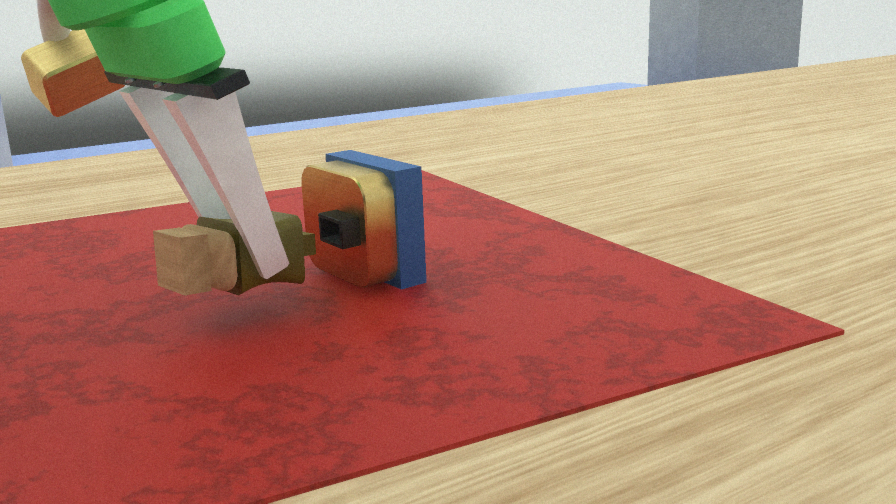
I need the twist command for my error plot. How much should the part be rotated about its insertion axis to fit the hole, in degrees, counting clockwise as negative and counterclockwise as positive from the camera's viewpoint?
-5°

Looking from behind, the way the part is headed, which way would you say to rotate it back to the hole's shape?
Clockwise.

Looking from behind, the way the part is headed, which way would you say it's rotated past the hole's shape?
Counterclockwise.

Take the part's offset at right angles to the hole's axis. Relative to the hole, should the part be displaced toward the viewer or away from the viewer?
Toward the viewer

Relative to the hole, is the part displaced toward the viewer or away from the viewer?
Away from the viewer

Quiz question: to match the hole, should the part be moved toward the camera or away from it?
Toward it

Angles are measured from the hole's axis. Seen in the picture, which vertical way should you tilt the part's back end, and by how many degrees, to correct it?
Down, 4°

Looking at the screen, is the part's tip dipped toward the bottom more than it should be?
Yes

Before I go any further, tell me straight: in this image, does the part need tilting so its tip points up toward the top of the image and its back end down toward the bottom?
Yes

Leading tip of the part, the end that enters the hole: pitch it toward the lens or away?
Toward the lens

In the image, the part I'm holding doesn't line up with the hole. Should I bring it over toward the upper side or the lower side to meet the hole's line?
upper

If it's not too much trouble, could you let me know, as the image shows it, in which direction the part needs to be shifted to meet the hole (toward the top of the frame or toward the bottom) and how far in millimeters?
Toward the top of the frame, 3 mm

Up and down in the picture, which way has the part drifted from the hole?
Down
